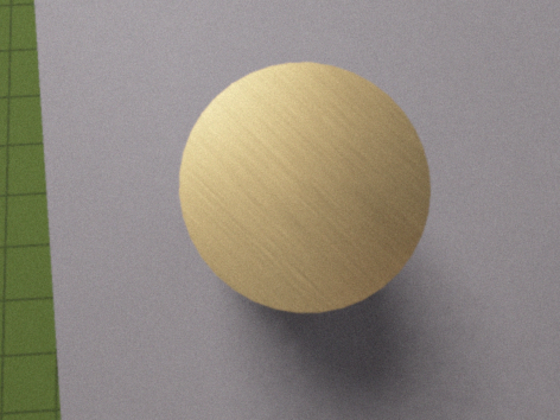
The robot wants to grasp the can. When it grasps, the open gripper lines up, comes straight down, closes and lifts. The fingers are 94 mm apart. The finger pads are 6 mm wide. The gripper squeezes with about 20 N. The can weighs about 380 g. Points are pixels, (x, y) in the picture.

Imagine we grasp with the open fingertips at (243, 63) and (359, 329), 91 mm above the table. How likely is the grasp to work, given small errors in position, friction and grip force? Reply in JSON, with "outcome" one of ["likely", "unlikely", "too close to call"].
{"outcome": "likely"}
